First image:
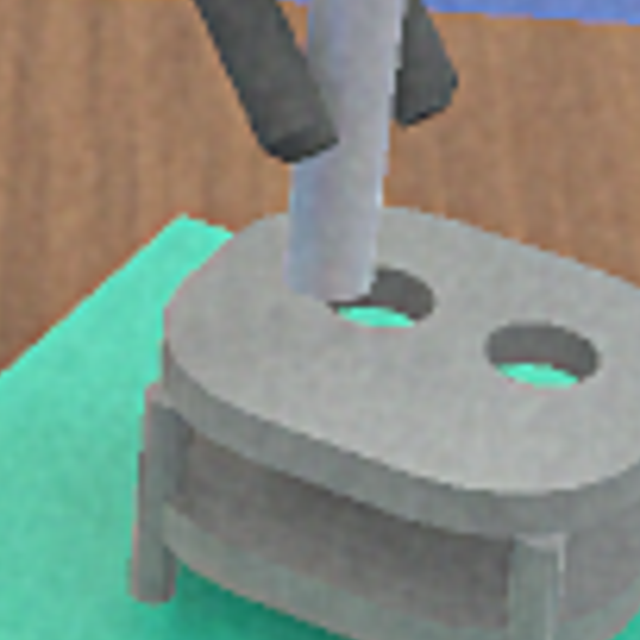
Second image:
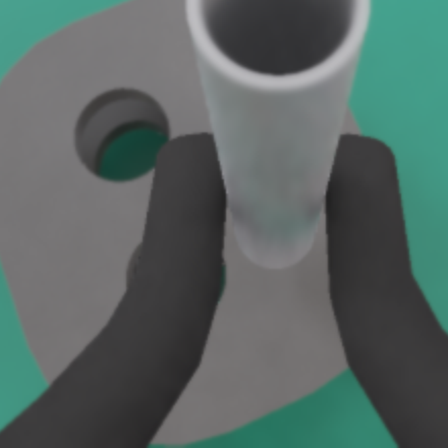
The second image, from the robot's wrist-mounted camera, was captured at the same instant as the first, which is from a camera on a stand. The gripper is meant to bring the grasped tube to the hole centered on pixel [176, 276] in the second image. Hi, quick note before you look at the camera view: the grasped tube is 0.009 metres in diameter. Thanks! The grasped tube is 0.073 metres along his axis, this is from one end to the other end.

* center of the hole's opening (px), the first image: (378, 296)
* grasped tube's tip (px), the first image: (326, 277)
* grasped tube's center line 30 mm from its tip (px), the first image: (355, 16)
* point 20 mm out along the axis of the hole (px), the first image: (398, 129)
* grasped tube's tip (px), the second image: (275, 227)
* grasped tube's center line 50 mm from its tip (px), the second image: (276, 116)
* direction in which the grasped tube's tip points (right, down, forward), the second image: [-0.03, 0.38, 0.93]
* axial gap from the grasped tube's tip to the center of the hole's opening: 8.4 mm
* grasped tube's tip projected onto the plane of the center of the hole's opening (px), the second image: (275, 237)
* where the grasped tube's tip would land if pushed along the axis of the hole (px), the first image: (318, 347)
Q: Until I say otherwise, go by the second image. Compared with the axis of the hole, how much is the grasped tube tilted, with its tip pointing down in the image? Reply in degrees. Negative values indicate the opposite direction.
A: 0
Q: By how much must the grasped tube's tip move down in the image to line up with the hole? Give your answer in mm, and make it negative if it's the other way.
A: 4.4
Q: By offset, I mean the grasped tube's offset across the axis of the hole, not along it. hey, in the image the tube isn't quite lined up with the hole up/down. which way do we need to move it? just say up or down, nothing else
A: down
